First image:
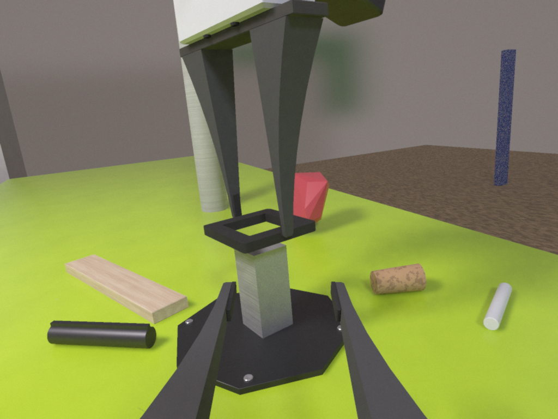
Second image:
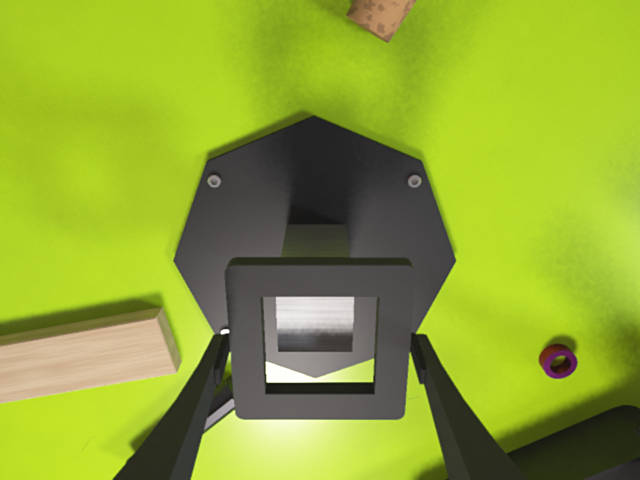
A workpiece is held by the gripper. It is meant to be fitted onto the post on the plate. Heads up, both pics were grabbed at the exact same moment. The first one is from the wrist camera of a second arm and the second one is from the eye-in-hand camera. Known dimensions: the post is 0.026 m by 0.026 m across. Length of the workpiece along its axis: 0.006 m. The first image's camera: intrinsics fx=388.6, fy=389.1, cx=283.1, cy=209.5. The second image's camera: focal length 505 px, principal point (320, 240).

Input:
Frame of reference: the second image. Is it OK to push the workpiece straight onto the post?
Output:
Yes. It's lined up and straight, so guide it straight on.
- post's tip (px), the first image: (259, 245)
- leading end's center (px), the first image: (259, 232)
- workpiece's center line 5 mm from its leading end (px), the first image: (258, 225)
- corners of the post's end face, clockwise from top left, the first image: (233, 246), (264, 237), (286, 245), (253, 256)
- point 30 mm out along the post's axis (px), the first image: (255, 203)
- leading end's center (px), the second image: (320, 336)
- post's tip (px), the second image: (315, 319)
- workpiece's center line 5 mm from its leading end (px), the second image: (319, 345)
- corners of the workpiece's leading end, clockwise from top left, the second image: (227, 256), (412, 256), (401, 406), (238, 406)
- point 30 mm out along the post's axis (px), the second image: (314, 373)
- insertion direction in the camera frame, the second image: [0.00, -0.36, 0.93]
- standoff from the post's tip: 10 mm
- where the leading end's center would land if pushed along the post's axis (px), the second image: (320, 320)
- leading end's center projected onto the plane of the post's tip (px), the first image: (260, 246)
